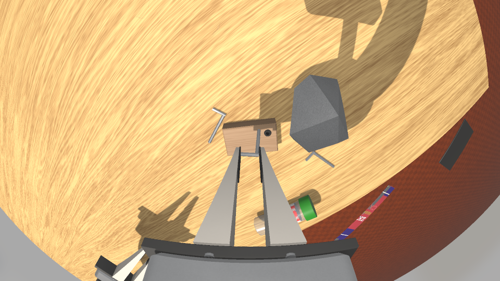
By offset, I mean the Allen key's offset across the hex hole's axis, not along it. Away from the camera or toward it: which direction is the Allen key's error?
Toward the camera.
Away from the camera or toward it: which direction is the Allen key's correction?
Away from the camera.
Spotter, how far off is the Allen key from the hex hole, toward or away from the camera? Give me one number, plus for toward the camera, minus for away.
+6.4 mm
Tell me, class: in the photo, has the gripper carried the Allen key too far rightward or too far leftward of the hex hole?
It has carried it too far leftward.
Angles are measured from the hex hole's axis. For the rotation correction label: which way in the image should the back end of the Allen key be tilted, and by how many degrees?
Right, 5°
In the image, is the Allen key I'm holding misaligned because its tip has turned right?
Yes
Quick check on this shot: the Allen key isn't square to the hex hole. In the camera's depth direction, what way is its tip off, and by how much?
Toward the camera, 6°
